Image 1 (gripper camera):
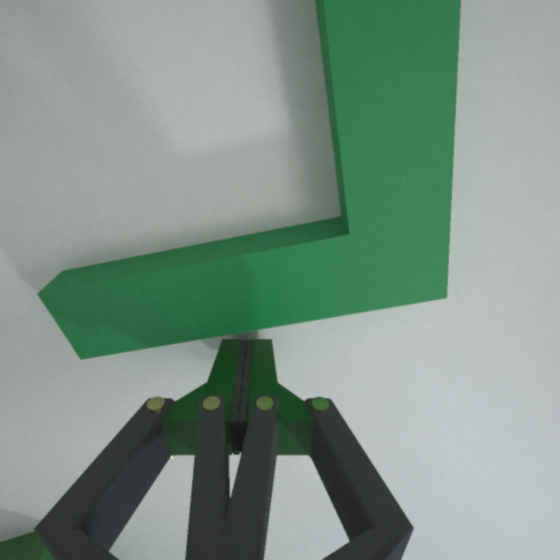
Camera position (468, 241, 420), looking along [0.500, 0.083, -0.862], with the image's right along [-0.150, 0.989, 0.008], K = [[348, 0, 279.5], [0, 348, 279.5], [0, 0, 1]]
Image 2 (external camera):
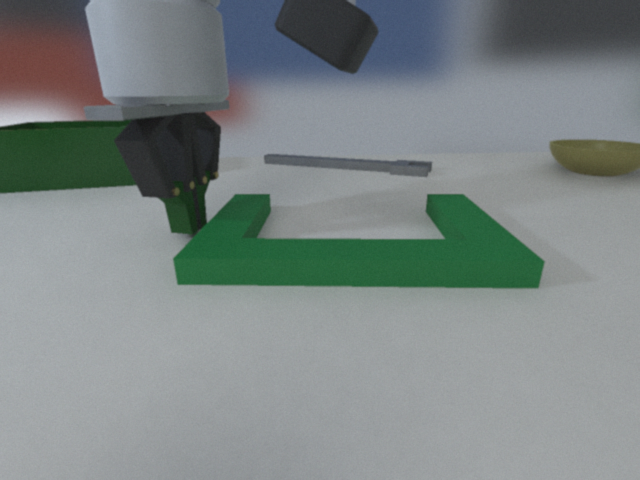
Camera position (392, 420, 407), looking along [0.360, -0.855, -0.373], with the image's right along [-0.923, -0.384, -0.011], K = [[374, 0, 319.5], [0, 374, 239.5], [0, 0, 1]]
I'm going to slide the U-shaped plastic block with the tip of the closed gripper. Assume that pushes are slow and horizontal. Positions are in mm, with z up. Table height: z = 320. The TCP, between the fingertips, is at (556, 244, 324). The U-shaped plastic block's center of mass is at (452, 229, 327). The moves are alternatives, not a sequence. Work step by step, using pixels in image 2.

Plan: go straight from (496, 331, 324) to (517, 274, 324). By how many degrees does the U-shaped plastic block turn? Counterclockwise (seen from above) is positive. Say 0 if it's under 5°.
Center of mass: (351, 239)
Path: (160, 322) to (210, 256)
Looking along the push, its line passes 76 mm left of the center of mass.
Pushing on the left turns it clockwise.
Answer: -15

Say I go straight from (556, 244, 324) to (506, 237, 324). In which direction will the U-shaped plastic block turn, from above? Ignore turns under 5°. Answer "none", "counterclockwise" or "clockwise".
Center of mass: (351, 239)
Path: (189, 228) to (263, 235)
The line of the push goes through the center of mass.
That leaves almost no lever to turn it.
Answer: none
